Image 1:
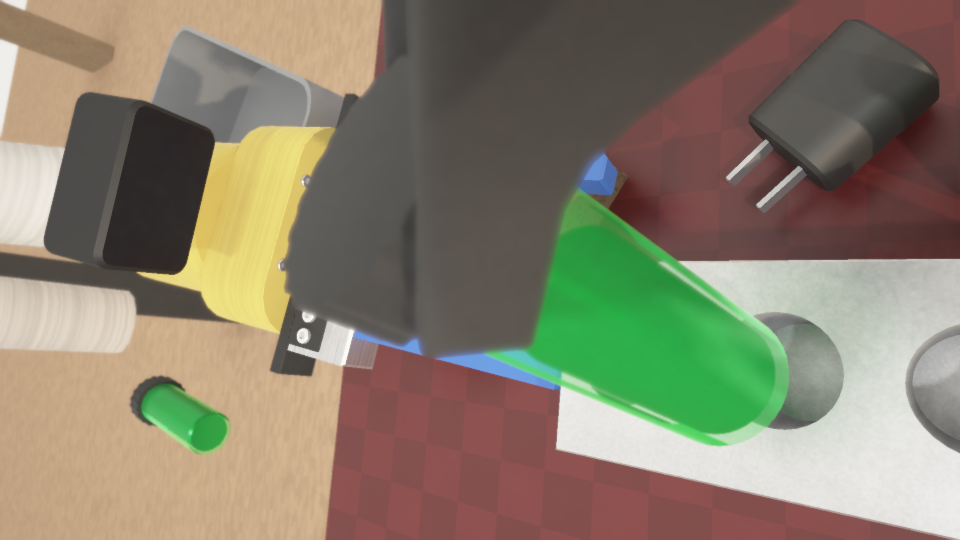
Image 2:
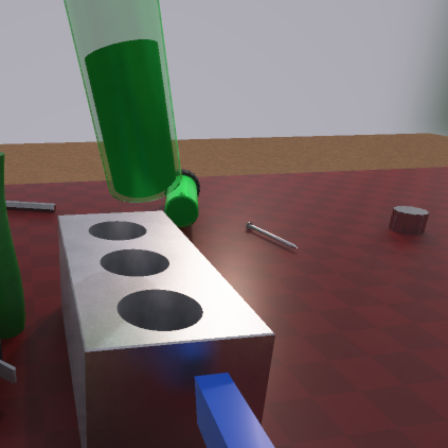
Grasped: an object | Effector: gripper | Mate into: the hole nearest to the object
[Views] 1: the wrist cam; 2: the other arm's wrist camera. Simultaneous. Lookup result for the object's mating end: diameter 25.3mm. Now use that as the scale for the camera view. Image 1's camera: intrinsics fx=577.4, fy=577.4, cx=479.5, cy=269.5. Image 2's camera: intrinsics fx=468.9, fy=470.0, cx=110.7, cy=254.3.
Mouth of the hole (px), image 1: (775, 369)
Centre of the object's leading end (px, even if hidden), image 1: (720, 378)
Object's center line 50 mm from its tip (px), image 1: (541, 277)
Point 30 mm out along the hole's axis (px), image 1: (739, 367)
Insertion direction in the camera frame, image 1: [0.62, 0.15, 0.77]
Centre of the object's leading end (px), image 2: (145, 184)
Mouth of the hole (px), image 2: (134, 261)
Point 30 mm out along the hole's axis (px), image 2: (136, 182)
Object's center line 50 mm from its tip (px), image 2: (116, 29)
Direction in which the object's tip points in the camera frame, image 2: [0.20, 0.78, 0.59]
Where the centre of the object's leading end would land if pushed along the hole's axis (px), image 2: (142, 265)
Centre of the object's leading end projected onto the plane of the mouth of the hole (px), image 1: (759, 378)

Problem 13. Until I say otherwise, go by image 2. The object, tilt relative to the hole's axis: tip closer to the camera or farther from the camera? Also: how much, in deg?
Farther, 16°

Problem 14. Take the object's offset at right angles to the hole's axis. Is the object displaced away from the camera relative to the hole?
No

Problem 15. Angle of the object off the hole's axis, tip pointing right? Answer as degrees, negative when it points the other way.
11

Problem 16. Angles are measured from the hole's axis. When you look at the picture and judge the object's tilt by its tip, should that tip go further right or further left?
The tip should go further left.

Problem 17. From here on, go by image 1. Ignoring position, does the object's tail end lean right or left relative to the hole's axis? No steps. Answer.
Left

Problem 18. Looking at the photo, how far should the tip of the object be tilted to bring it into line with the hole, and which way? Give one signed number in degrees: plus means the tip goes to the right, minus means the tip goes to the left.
-10°
